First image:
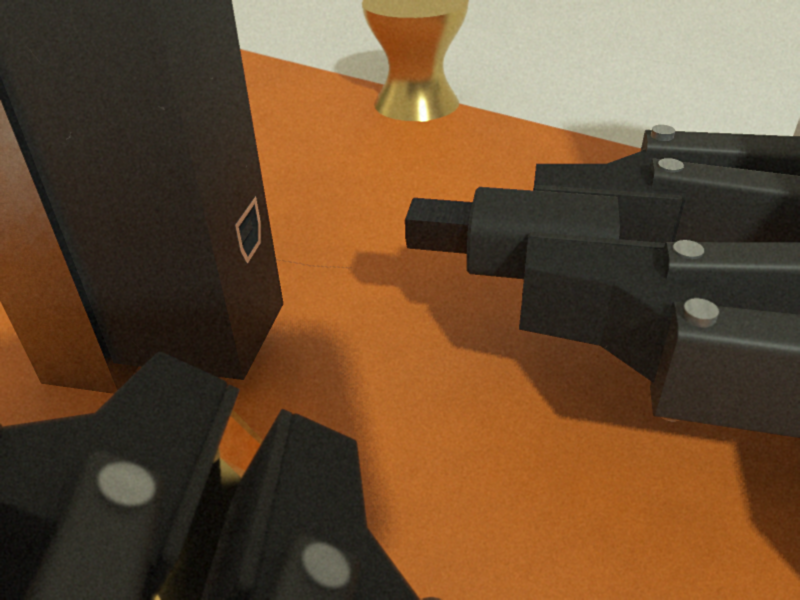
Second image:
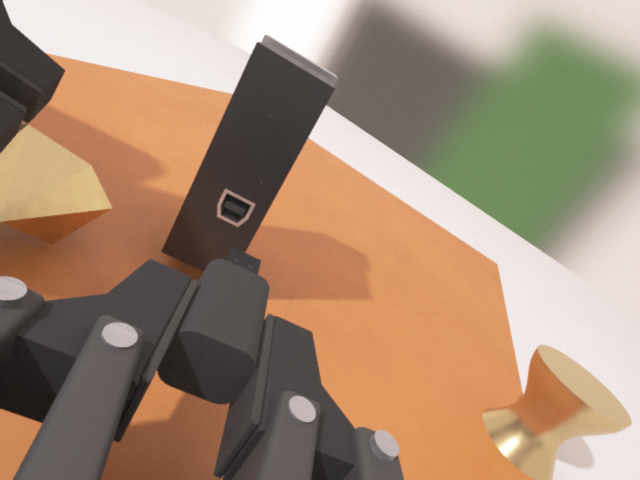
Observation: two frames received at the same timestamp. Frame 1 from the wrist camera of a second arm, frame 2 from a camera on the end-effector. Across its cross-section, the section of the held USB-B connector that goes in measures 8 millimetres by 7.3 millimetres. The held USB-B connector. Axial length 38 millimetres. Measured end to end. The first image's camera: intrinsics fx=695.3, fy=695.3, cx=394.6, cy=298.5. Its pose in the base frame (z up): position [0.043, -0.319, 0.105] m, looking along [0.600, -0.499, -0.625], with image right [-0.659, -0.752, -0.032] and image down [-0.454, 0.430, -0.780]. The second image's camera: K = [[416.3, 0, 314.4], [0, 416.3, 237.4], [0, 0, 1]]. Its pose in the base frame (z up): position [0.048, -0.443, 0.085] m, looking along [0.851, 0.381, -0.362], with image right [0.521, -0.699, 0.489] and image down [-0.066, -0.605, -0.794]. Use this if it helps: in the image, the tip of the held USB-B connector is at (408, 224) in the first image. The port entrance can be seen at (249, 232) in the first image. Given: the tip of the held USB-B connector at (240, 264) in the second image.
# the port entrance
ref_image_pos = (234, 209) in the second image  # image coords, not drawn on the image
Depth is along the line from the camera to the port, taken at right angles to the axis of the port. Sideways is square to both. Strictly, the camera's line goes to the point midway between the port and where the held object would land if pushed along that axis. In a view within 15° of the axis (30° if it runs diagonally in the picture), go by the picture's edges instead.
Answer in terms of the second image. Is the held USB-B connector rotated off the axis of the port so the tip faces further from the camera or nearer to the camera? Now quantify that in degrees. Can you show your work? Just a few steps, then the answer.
Tip at (240, 264)
30 mm back along its center line: (215, 340)
If it were straight, that would be at (215, 340)
The difference has a component of 0.0 px further from the camera
At about 4.29 px/mm, that's 0.0 / 4.29 = 0.0 mm
Its tail end leans asin(0.0 / 30) = 0° that way
Answer: 0 degrees

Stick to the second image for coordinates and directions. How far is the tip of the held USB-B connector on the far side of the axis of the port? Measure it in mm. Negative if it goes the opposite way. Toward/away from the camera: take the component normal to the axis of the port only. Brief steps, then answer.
The second image: tip at (240, 264), port at (234, 209)
The first image: tip at (408, 224), port at (249, 232)
Let g be the gap along the axis, d the offset away from the second image's camera, and s the offset to the right in the second image
s ≈ 7.4 mm
In the second image it looks 11.8 mm out along the axis: 0.39 g + 0.92 d - 0.06 s = 11.8
In the first image it looks 29.5 mm out along the axis: 0.92 g + 0.25 d + 0.29 s = 29.5
Solving: g = 29.5 mm, d = 0.8 mm
Answer: 0.8

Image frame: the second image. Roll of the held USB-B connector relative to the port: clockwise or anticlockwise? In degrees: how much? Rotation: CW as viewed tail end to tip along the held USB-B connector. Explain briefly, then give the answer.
Across its tip, its midline runs from (226, 257) to (255, 271)
Matched to the port, that would run from (226, 257) to (255, 271)
So it's rolled about 0°
Answer: 0 degrees

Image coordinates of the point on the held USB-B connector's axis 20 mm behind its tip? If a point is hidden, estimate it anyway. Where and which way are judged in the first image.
(514, 233)

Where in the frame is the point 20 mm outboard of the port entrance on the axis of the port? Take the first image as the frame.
(351, 241)

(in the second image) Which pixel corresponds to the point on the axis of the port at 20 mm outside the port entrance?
(221, 235)

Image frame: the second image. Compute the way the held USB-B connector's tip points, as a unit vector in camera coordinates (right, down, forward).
[-0.01, -0.42, 0.91]

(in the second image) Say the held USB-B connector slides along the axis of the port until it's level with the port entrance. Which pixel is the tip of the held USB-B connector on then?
(255, 220)

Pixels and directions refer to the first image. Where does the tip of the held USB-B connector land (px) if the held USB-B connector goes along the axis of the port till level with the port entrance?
(263, 212)

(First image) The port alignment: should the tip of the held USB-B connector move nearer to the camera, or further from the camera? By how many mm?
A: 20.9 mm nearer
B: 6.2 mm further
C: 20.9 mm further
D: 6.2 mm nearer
D

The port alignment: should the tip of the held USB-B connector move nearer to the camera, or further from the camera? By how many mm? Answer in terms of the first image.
Nearer, 6.2 mm
